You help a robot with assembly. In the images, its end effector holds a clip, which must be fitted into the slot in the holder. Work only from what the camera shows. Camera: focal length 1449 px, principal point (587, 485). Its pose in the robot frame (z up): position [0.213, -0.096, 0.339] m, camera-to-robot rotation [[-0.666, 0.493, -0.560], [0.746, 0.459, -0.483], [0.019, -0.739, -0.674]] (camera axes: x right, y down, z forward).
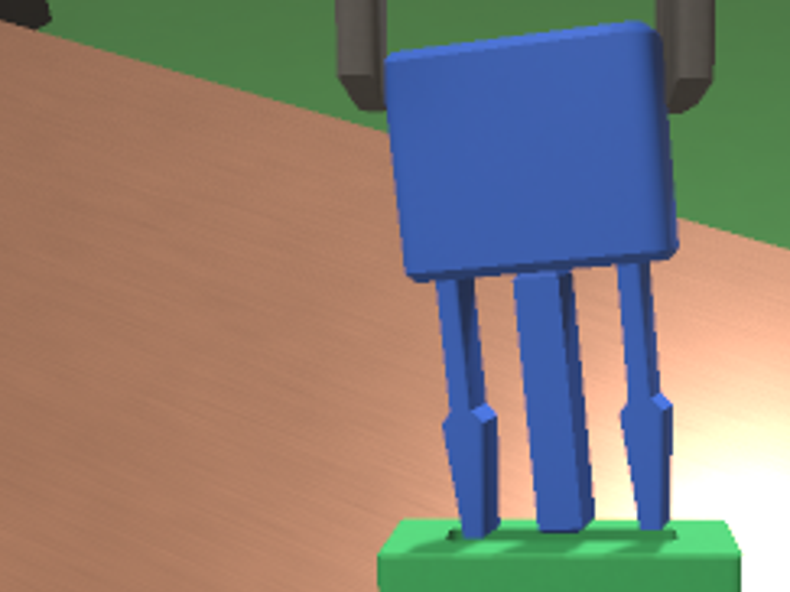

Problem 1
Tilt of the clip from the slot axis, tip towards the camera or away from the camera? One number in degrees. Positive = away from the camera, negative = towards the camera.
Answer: 0

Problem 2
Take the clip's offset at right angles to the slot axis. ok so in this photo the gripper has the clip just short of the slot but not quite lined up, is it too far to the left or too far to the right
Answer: too far to the right

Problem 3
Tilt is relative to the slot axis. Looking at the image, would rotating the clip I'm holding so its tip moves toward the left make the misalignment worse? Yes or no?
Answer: No

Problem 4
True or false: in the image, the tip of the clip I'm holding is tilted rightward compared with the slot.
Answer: True

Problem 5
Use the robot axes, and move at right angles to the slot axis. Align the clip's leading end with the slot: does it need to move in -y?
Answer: Yes

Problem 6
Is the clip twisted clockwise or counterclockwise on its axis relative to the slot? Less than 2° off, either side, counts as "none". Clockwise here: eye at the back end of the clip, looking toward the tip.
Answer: Clockwise

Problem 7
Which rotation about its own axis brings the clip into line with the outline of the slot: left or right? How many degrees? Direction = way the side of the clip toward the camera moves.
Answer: 13° right

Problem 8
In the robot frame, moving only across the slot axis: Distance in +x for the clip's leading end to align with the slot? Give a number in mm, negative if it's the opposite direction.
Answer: -1

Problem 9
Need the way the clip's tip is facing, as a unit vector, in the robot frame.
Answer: [0.33, 0.44, -0.84]

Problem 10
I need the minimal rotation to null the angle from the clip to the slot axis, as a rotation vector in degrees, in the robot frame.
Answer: [-3, -3, -3]

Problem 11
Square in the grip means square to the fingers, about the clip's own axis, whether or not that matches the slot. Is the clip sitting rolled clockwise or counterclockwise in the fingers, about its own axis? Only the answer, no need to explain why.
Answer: Clockwise

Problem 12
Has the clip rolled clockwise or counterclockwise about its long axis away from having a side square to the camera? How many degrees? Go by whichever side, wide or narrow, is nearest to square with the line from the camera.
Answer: 15° clockwise

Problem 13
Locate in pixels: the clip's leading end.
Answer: (567, 528)

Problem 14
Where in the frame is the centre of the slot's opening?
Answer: (561, 534)

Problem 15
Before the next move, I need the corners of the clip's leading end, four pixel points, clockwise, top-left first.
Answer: (462, 538), (480, 526), (672, 517), (661, 530)

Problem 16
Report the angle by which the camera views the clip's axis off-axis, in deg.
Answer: 79

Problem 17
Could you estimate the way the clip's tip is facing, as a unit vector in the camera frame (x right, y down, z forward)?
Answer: [0.09, 0.98, 0.17]

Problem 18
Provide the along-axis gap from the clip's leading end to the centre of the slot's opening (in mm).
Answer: 1

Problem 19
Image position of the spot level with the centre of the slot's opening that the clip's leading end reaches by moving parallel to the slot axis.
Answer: (567, 539)

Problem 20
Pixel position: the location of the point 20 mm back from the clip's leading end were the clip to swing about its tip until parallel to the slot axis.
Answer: (567, 335)

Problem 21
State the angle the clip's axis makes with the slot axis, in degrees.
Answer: 5
